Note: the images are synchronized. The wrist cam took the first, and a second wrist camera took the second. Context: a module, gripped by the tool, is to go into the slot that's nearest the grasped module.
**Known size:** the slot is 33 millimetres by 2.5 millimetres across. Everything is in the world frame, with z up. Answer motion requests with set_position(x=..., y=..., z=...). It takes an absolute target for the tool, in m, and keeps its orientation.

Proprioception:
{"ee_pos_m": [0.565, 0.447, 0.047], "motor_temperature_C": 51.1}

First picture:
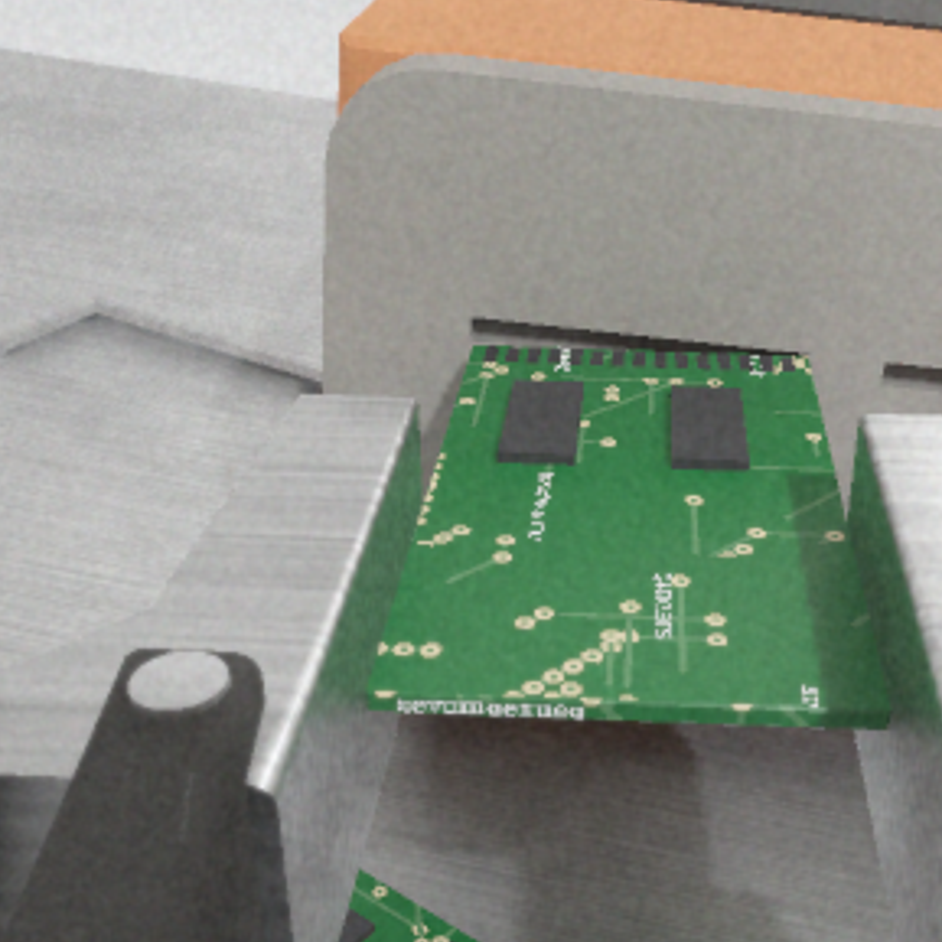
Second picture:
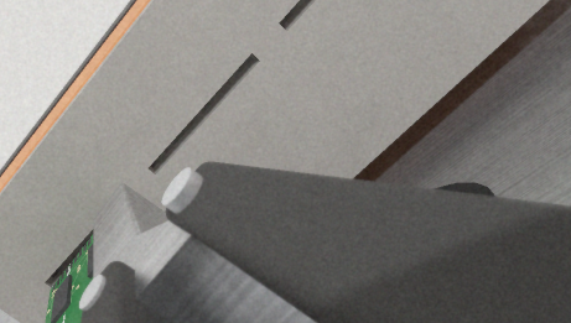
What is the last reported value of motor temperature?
51.1 C

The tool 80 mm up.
set_position(x=0.565, y=0.447, z=0.127)
